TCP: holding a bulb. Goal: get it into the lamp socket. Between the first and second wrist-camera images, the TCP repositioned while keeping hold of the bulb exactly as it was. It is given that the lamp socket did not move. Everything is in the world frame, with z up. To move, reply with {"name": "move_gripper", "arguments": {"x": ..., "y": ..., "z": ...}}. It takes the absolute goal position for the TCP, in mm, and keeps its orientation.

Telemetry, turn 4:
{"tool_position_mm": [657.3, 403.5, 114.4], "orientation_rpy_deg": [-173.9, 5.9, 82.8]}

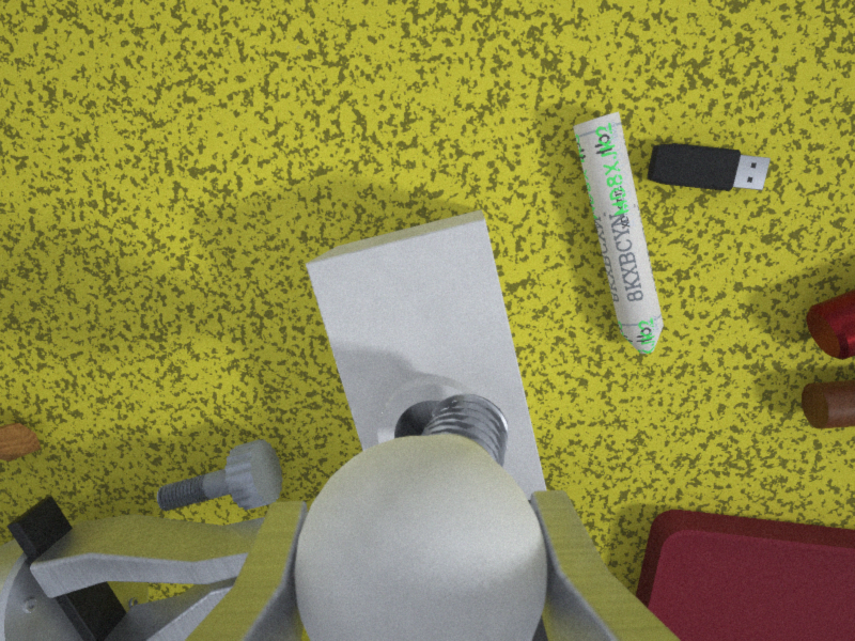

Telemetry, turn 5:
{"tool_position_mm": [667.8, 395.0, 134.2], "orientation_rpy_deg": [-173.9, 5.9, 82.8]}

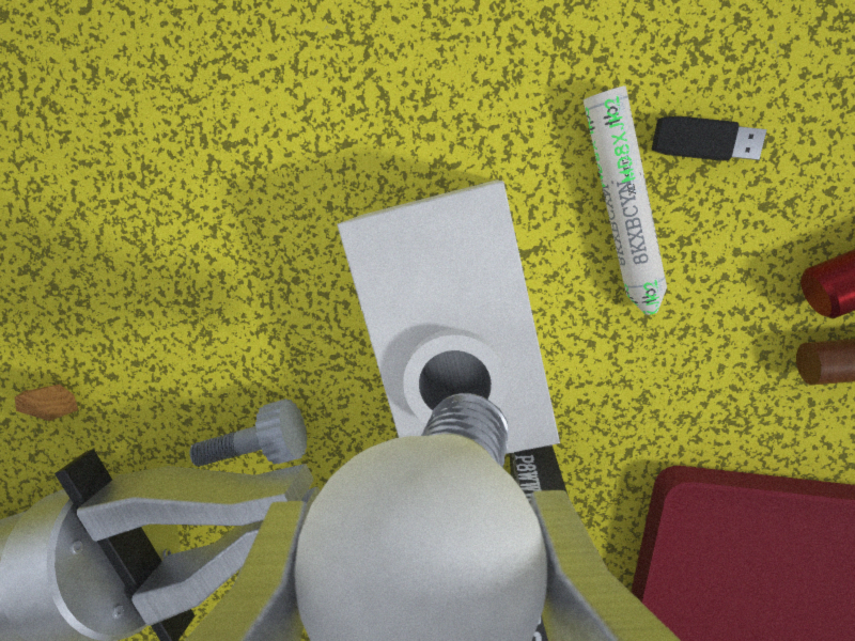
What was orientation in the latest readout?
[-173.9, 5.9, 82.8]

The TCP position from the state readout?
[667.8, 395.0, 134.2]

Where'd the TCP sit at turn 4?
[657.3, 403.5, 114.4]
